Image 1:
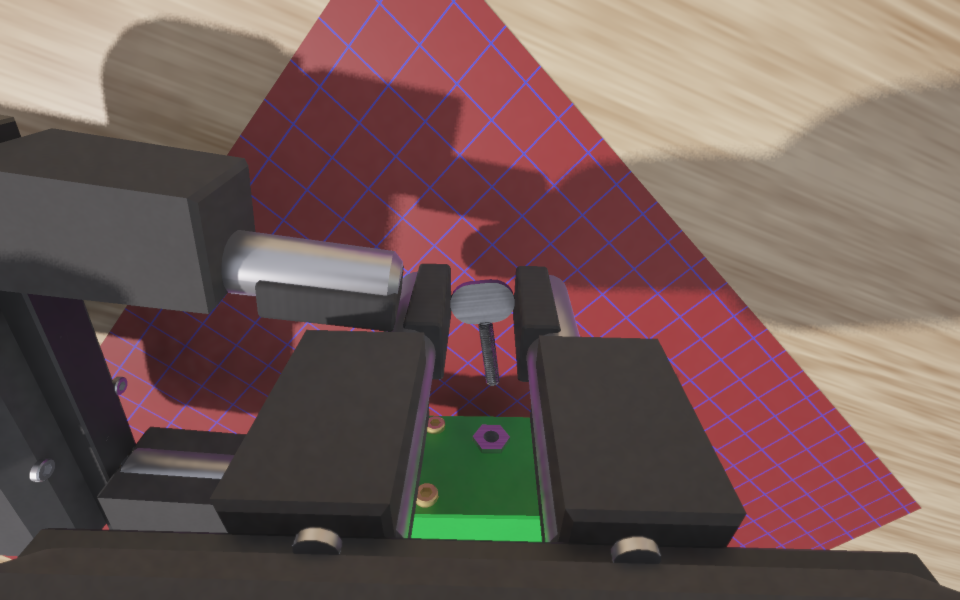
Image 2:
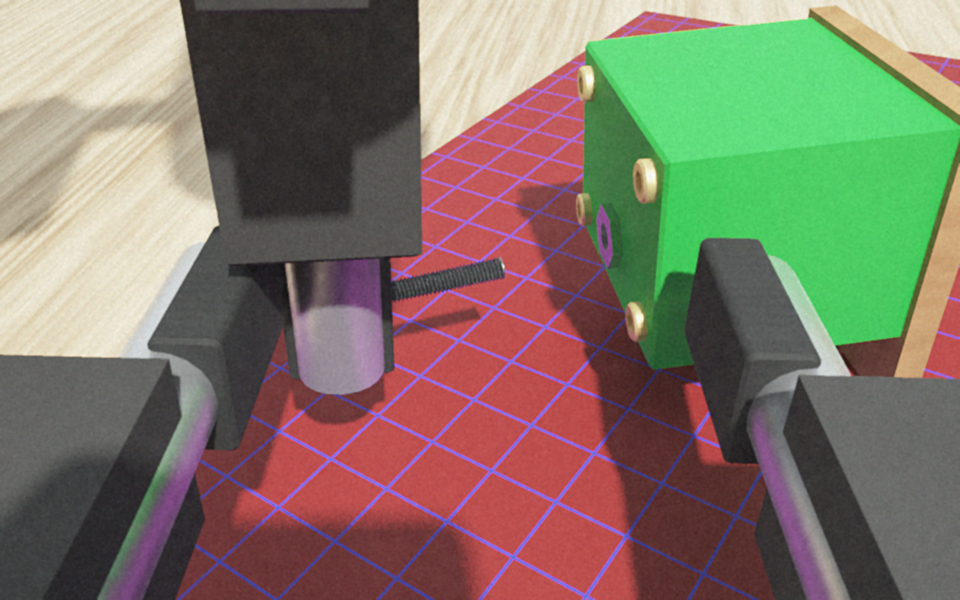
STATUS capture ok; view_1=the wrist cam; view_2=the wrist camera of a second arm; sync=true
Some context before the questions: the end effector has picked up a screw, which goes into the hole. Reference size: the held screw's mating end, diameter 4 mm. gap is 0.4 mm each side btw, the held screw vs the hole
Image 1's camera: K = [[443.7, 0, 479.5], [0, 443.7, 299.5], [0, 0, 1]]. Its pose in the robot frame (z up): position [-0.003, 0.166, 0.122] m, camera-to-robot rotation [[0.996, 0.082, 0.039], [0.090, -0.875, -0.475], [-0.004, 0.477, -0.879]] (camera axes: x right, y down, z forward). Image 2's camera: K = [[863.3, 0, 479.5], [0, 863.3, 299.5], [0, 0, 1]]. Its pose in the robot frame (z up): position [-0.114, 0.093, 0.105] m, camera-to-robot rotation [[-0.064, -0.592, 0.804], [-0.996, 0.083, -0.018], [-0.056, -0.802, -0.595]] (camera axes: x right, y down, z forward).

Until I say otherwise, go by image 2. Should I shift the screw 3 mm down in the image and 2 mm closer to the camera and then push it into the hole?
No. That move goes the wrong way. Swing the screw's tail end 5° up in the image and 6° farther from the camera, pivoting on its tip. Move the screw 3 mm up in the image and 2 mm closer to the camera. Then slide it straight in.
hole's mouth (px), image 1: (491, 436)
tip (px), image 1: (493, 381)
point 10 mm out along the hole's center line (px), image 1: (492, 410)
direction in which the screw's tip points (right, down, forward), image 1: [0.12, 0.88, 0.46]
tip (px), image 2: (502, 267)
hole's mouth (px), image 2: (604, 236)
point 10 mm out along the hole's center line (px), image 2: (546, 243)
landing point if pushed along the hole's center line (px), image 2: (603, 255)
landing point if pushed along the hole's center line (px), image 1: (491, 427)
